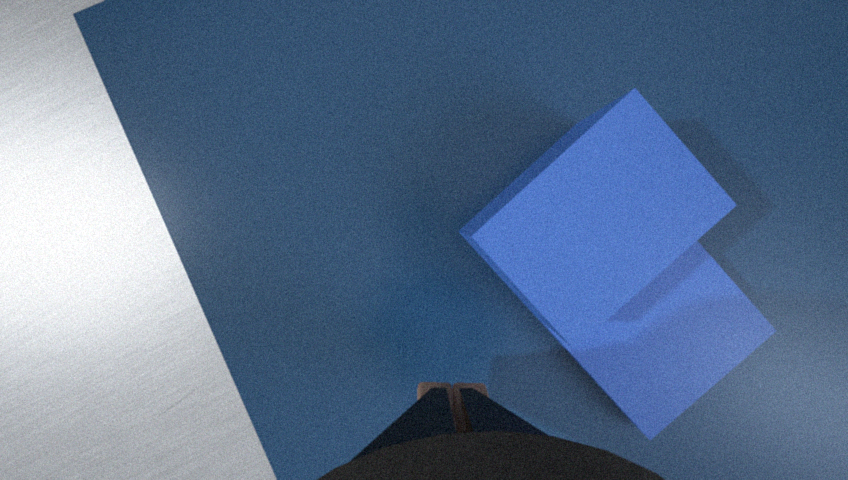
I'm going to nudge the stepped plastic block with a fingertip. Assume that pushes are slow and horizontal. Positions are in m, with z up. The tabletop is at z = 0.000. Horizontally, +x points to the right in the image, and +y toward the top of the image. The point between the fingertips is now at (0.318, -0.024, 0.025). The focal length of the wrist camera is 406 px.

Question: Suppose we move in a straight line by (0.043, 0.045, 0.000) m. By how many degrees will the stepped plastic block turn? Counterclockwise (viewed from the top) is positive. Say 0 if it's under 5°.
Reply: 0

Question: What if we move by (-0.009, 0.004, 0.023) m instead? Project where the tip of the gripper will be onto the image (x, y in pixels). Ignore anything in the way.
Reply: (423, 435)
